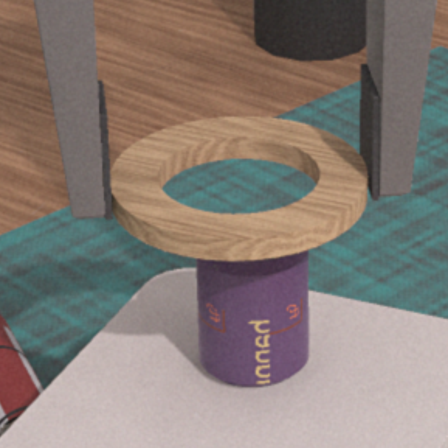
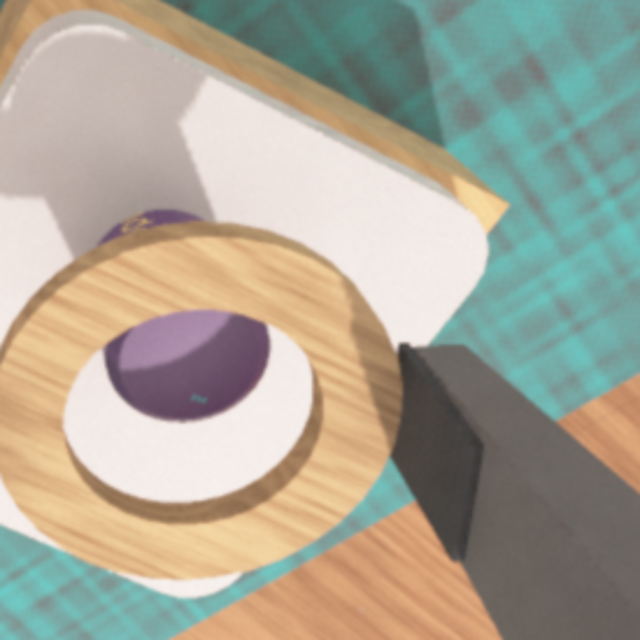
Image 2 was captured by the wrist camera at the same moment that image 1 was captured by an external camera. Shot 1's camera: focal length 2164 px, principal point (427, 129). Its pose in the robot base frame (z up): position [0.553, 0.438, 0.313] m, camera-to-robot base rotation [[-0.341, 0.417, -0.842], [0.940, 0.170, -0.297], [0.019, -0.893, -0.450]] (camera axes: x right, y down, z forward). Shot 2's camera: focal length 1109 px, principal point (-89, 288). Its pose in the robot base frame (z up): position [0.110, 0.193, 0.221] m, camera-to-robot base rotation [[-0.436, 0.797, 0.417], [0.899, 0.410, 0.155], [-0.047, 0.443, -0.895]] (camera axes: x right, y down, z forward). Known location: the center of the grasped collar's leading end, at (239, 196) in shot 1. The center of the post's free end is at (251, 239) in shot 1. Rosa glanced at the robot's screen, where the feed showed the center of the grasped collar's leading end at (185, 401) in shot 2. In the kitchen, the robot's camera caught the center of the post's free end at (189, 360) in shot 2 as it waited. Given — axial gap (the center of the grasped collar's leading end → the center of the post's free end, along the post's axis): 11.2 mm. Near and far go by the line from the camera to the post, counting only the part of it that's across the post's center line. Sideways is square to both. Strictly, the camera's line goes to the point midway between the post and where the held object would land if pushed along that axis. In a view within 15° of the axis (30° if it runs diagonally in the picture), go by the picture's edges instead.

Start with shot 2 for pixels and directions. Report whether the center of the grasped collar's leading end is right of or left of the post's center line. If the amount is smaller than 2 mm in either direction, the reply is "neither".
Left

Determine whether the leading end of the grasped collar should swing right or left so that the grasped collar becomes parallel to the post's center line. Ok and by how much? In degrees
0°

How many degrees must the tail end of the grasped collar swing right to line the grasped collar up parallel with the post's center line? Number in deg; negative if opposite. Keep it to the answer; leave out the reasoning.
0
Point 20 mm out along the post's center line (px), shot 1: (250, 159)
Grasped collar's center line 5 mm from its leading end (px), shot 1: (239, 176)
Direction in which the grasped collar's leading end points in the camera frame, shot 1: [-0.02, 0.89, 0.45]
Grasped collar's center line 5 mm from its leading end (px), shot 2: (191, 420)
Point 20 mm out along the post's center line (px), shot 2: (215, 434)
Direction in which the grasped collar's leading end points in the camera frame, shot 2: [0.05, -0.45, 0.89]
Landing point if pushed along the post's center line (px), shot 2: (172, 362)
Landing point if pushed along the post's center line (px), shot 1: (240, 240)
